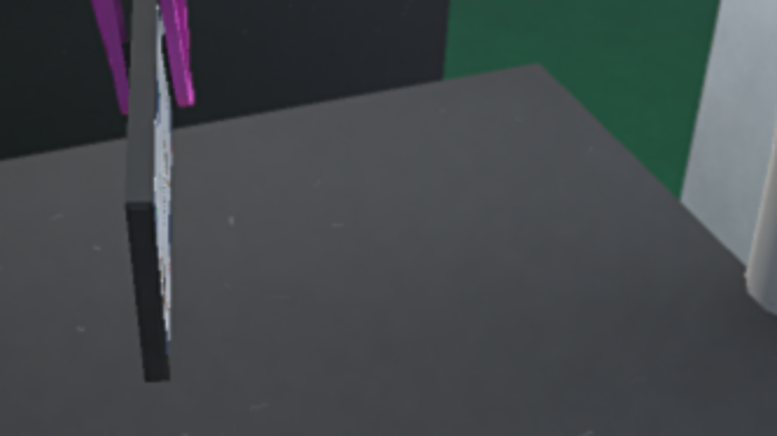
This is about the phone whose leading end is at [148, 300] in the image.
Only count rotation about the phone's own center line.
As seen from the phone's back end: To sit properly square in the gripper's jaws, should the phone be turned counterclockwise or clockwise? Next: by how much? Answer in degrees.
Clockwise, 7°

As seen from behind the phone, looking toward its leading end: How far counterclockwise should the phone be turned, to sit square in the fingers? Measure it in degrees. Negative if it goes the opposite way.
-7

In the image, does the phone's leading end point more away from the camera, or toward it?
Toward

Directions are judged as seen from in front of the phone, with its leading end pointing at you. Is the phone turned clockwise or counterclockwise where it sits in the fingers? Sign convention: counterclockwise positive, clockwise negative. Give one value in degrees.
-7

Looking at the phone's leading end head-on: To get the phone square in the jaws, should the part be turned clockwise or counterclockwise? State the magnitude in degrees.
Counterclockwise, 7°
